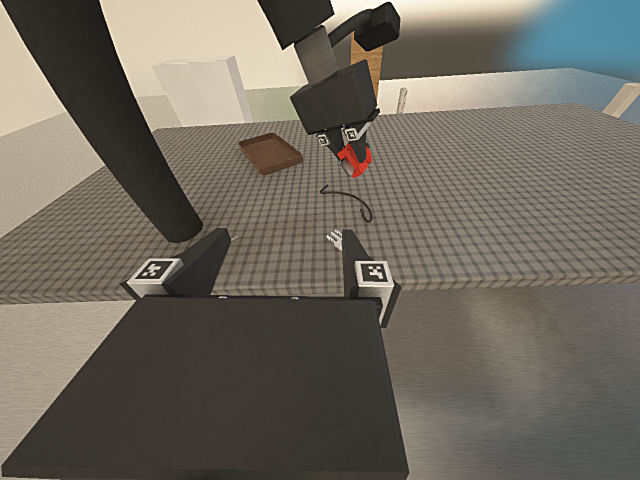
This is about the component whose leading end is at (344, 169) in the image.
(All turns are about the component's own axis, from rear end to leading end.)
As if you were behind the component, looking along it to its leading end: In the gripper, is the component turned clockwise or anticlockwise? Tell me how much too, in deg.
19° clockwise
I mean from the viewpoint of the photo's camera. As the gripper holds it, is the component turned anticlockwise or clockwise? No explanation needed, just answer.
Anticlockwise
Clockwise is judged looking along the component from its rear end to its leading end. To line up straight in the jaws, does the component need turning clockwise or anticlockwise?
Anticlockwise
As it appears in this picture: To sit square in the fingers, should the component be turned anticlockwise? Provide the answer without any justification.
No
